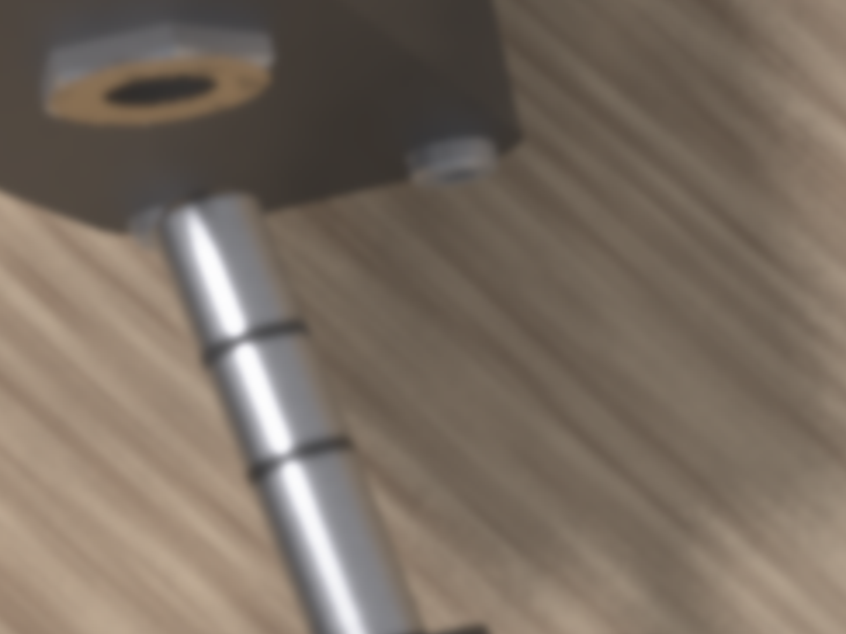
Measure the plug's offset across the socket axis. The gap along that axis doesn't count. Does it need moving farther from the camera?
Yes.
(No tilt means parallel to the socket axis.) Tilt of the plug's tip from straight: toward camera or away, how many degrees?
Away, 4°
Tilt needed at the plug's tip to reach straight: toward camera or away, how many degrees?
Toward, 4°
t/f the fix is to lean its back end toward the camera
false
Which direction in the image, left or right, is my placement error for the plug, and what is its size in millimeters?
Right, 0.8 mm
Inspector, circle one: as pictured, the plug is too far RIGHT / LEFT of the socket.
Right
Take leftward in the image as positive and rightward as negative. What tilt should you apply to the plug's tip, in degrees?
-9°
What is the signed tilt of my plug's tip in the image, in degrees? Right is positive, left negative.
-9°
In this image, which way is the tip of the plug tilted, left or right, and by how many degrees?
Left, 9 degrees
